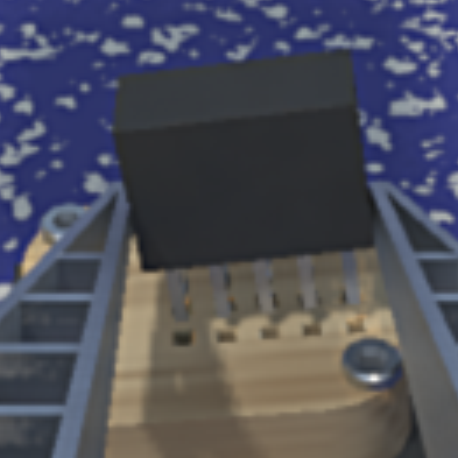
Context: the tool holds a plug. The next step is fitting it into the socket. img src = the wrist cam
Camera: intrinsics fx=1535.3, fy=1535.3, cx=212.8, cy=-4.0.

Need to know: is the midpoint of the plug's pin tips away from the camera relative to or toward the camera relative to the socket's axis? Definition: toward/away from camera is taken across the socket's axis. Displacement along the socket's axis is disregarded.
Away

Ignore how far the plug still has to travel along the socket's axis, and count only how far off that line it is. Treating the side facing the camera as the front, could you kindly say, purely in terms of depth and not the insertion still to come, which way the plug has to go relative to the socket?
Toward the front

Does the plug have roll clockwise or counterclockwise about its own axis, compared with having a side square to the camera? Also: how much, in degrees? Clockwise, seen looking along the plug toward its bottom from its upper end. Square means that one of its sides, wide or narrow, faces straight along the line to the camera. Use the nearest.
Clockwise, 5°

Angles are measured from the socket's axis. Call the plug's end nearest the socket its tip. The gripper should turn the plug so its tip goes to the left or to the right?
So the tip goes to the left.

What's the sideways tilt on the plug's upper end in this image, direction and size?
Left, 5°

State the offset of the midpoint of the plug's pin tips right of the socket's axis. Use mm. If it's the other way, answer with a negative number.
0

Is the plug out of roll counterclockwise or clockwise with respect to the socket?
Clockwise

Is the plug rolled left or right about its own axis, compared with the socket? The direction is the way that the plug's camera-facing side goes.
Left
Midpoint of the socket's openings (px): x=268, y=316
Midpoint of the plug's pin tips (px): x=266, y=294
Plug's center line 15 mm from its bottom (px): x=250, y=193
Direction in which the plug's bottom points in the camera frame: [0.14, 0.86, 0.49]
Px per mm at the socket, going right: 8.4
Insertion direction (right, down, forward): [0.06, 0.85, 0.53]
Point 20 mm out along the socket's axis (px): x=261, y=184
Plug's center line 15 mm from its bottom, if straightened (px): x=261, y=195
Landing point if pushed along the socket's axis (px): x=267, y=310
